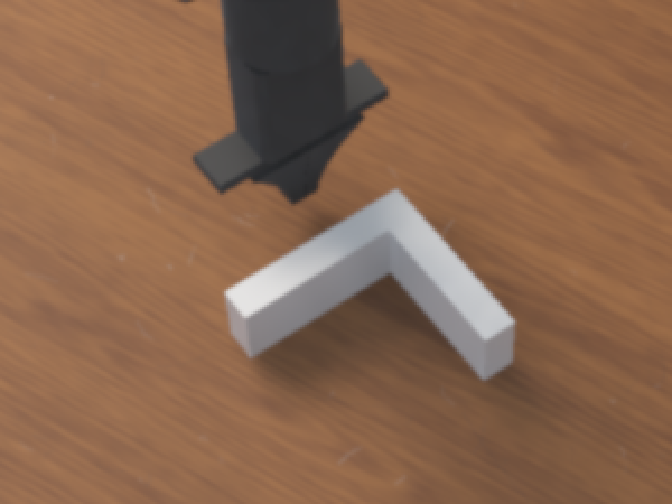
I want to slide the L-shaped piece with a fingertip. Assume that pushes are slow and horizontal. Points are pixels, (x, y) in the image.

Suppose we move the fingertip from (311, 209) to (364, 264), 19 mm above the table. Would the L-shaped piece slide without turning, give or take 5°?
Yes
